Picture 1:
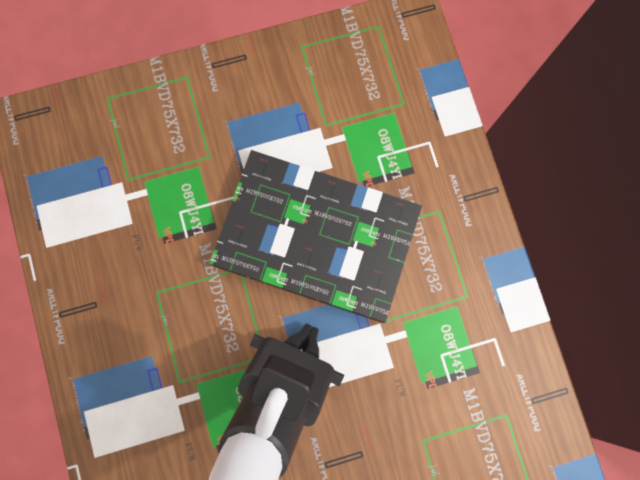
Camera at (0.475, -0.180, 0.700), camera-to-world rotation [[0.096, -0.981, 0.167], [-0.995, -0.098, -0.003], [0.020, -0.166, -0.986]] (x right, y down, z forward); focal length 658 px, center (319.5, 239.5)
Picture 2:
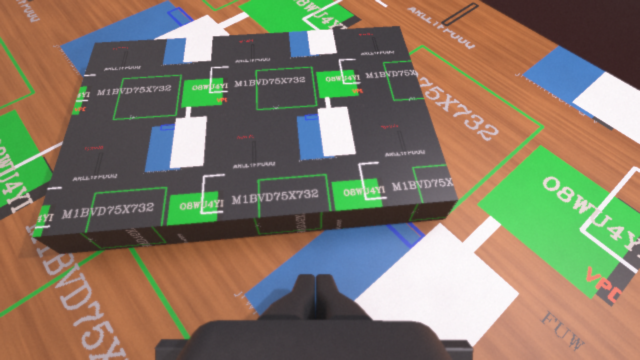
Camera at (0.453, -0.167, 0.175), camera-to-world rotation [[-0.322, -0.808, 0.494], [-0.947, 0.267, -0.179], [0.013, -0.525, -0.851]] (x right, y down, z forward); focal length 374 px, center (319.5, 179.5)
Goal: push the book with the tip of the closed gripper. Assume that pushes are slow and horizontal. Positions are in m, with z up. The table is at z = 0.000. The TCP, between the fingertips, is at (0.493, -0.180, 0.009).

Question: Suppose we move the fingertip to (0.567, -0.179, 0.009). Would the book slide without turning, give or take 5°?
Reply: Yes.

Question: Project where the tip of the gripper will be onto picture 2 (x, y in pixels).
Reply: (268, 164)

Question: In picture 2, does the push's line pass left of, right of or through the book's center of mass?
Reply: Through it

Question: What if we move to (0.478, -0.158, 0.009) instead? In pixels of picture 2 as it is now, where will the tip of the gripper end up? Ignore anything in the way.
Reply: (273, 352)

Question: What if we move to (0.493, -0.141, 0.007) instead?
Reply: (227, 329)

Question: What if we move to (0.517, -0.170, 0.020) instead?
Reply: (274, 245)
